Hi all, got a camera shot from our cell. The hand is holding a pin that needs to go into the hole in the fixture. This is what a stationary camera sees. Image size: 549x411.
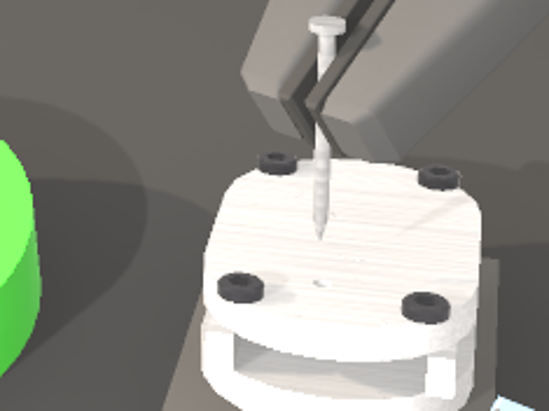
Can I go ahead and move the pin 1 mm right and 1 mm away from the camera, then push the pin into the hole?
Not yet. That move goes the wrong way. Shift the pin 1 mm right and 1 mm towards the camera. Then slide it straight in.

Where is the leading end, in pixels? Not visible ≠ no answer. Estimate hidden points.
[319, 240]

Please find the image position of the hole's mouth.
[322, 283]

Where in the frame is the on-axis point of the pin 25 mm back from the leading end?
[327, 34]

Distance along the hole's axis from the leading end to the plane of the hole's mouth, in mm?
5 mm

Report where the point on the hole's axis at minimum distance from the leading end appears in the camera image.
[324, 244]

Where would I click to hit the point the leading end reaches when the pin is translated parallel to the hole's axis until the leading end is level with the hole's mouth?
[318, 278]

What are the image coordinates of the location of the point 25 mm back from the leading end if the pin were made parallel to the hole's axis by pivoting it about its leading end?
[327, 34]
